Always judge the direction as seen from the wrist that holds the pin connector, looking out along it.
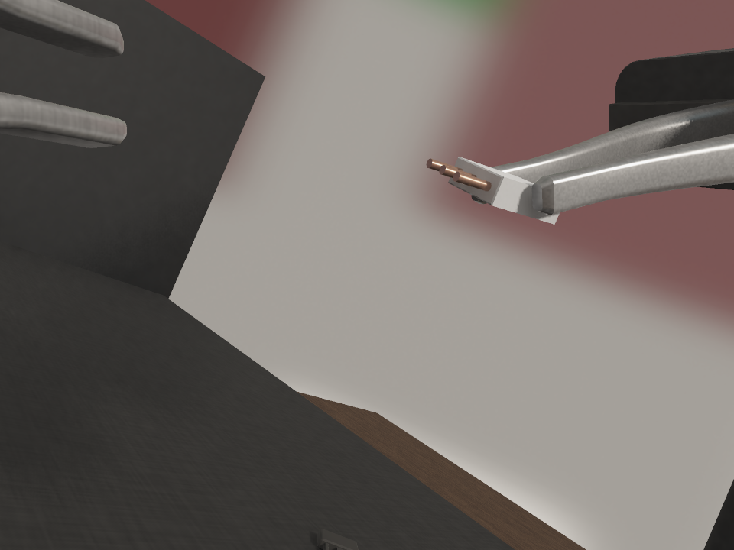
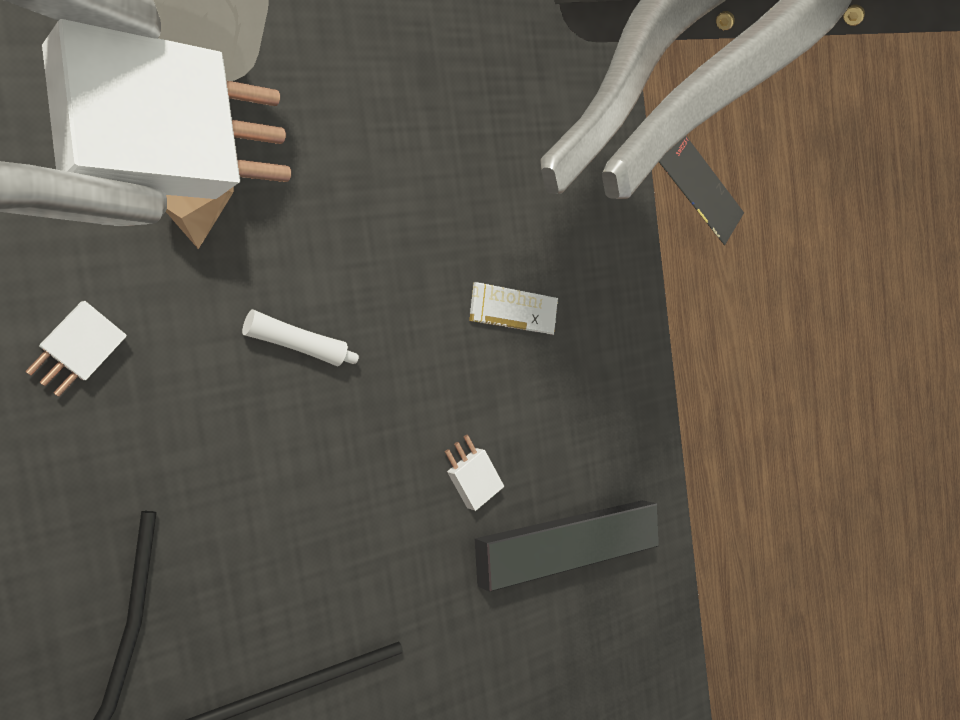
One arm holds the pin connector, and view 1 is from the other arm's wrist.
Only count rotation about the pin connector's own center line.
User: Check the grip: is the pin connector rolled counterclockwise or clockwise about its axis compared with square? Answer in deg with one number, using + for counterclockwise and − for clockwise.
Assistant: 12
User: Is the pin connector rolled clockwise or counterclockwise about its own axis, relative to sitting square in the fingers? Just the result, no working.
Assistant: counterclockwise
